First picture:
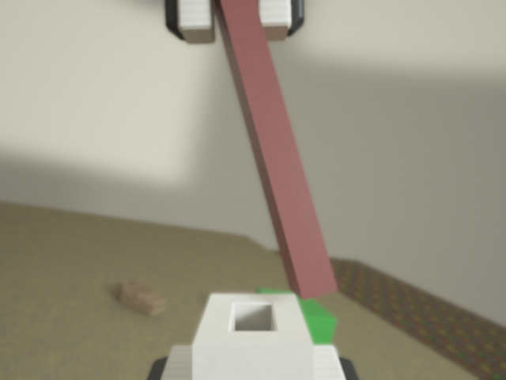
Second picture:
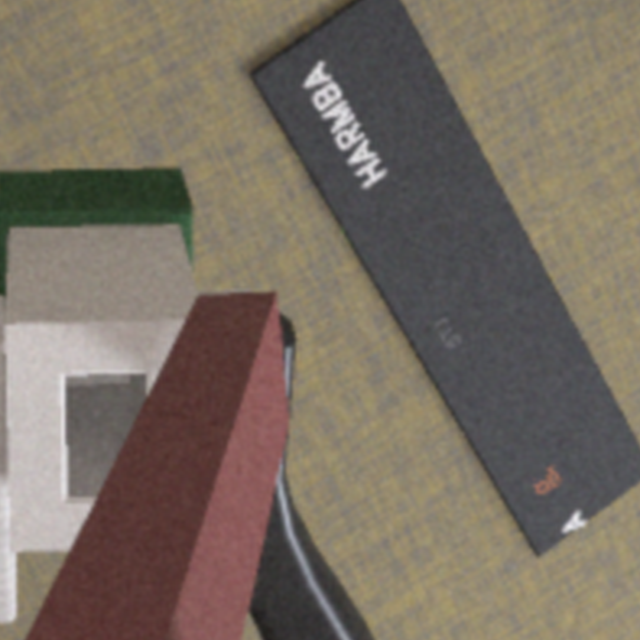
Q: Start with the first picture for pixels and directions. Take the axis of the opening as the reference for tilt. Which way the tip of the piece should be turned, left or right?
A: It should be turned to the left.
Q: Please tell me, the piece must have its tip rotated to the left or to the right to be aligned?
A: To the left.
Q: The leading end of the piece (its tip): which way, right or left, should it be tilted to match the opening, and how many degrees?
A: Left, 16°
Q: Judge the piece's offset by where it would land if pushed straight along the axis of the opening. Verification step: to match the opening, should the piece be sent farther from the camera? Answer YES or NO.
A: NO
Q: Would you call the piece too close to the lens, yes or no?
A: No
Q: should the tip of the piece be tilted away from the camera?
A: yes
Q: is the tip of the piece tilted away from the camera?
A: no
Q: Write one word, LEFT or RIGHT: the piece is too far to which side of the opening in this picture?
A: RIGHT
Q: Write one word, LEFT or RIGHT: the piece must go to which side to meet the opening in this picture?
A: LEFT
